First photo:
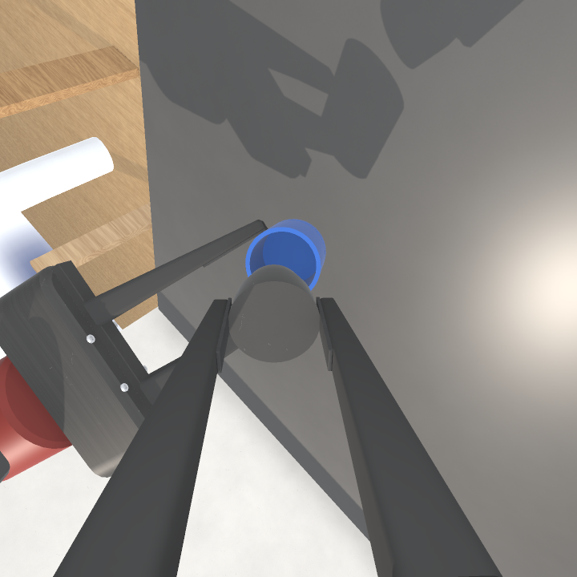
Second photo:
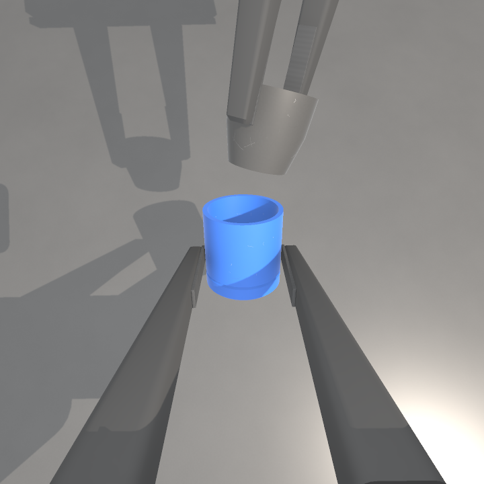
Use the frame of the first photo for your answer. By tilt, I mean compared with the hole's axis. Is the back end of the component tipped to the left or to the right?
right

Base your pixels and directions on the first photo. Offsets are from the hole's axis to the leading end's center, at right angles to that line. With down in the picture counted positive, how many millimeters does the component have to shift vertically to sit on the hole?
-7 mm

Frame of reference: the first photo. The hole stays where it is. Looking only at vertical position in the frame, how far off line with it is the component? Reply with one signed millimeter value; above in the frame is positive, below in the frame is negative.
-7 mm

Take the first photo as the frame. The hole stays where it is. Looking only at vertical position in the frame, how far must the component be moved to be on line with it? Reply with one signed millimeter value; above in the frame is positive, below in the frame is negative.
+7 mm

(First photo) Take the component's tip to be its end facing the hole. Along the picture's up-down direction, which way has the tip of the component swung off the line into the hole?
Upward
